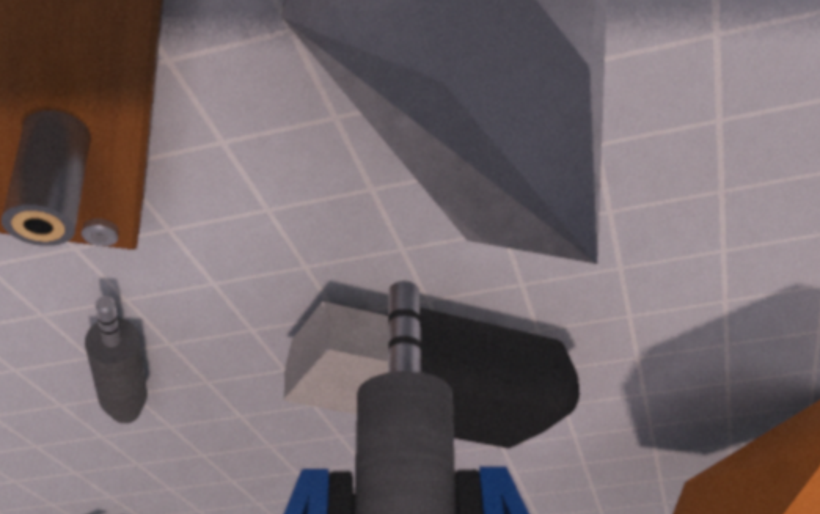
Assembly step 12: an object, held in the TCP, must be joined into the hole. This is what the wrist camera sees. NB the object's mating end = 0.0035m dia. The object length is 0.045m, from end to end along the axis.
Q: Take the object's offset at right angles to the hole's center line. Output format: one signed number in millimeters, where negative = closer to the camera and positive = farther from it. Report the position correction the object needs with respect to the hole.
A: 11.6
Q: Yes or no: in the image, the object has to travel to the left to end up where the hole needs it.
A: Yes
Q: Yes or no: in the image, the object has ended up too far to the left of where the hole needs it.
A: No
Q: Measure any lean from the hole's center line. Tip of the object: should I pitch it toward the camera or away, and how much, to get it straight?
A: Toward, 1.6°
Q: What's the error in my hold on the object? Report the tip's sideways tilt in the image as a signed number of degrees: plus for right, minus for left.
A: 1.6°
